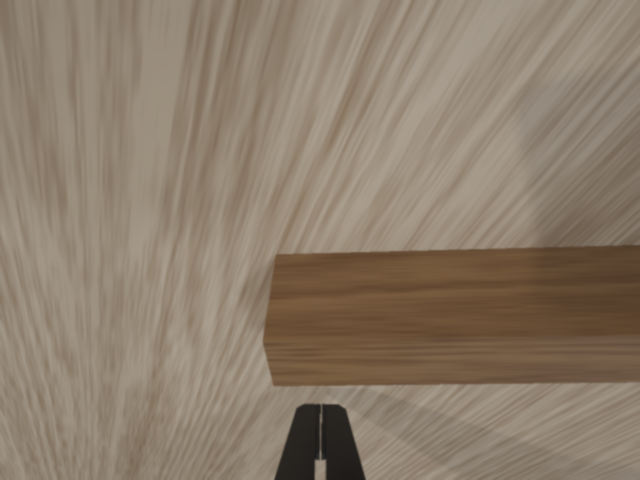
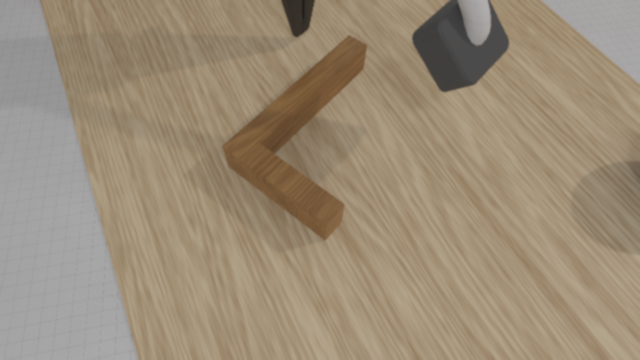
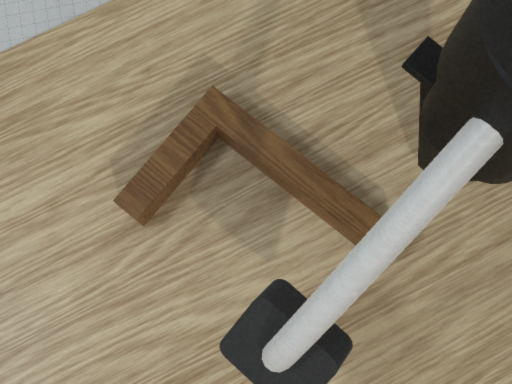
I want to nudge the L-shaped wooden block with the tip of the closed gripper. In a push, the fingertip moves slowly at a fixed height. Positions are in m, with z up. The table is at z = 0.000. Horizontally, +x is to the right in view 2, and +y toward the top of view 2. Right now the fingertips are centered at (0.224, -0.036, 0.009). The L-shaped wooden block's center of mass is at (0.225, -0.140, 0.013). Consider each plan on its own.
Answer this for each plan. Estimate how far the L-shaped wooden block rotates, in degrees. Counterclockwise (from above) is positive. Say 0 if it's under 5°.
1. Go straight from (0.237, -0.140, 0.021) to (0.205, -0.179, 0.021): 0
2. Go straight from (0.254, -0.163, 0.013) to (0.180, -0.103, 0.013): 0
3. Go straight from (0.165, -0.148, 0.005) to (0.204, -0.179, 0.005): 21
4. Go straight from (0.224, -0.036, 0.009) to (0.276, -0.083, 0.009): -17
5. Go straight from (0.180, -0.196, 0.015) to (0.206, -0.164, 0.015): 0
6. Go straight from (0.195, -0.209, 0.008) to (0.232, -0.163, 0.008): 13
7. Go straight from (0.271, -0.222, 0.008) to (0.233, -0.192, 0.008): -9
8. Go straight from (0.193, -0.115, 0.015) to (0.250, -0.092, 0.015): -10
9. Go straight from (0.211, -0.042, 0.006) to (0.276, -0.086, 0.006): -18
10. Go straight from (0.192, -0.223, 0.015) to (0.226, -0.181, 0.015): 9
